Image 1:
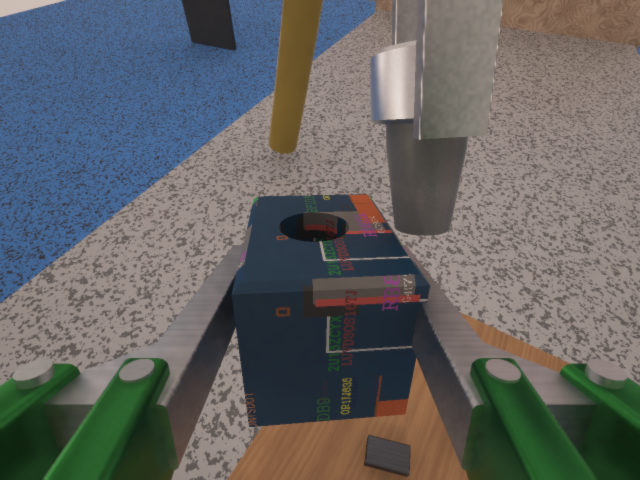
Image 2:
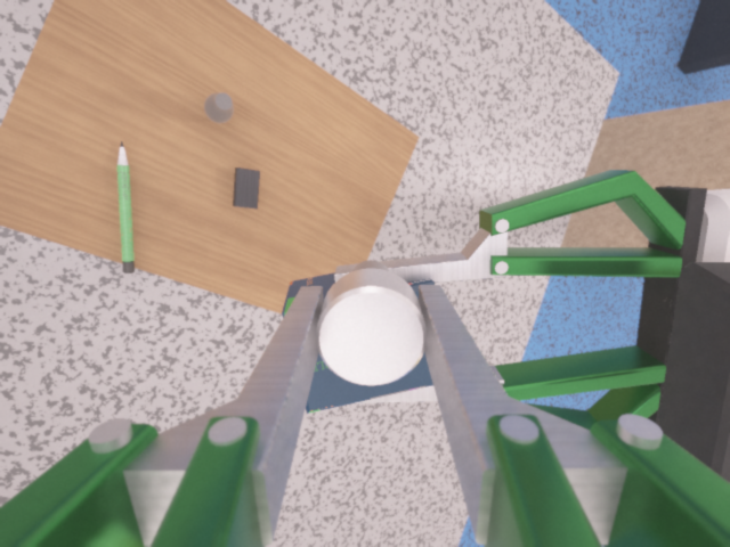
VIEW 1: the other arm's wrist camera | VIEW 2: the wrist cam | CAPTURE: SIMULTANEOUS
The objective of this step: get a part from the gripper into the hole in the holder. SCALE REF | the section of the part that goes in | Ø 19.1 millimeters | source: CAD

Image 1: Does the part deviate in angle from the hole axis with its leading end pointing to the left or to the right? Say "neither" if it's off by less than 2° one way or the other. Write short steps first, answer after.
Leading end at (421, 226)
20 mm back along its center line: (425, 150)
If it were straight, that would be at (434, 151)
The difference has a component of 7.5 px to the left
At about 4.22 px/mm, that's 7.5 / 4.22 = 1.8 mm
Its tail end leans asin(1.8 / 20) = 5° that way, so its leading end points to the right
So: right
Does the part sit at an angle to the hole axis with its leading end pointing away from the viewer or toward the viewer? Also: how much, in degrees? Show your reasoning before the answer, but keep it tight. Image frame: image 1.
Leading end at (421, 226)
20 mm back along its center line: (425, 150)
If it were straight, that would be at (434, 151)
The difference has a component of 2.3 px away from the viewer
At about 1.02 px/mm, that's 2.3 / 1.02 = 2.3 mm
Its tail end leans asin(2.3 / 20) = 7° that way, so its leading end points toward the viewer
So: 7° toward
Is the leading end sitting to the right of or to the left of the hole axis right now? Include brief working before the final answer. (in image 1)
Leading end at (421, 226), hole at (314, 225)
Gap along the axis ≈ 1.2 mm
Pushed straight in, it lands at (421, 231)
Its miss has a component of 107.1 px to the right
Scale that way ≈ 3.69 px/mm
Offset = 107.1 / 3.69 = 29.0 mm
So: right
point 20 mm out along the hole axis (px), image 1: (314, 152)
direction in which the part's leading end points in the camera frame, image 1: [0.06, 0.94, 0.33]
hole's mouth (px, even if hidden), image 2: (368, 356)
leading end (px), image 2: (370, 280)
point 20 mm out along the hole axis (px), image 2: (376, 385)
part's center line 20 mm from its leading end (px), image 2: (370, 303)
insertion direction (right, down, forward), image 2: [-0.11, -0.25, 0.96]
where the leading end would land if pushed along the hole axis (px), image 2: (370, 279)
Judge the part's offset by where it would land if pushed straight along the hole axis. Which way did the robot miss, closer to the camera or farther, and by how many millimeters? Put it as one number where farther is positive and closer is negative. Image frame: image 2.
-27.5 mm
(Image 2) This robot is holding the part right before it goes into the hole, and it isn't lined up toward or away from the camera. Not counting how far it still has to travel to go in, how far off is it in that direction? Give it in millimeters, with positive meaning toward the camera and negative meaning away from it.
+27.5 mm
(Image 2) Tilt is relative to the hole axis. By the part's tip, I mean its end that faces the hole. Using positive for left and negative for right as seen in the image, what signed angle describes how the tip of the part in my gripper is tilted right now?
-8°
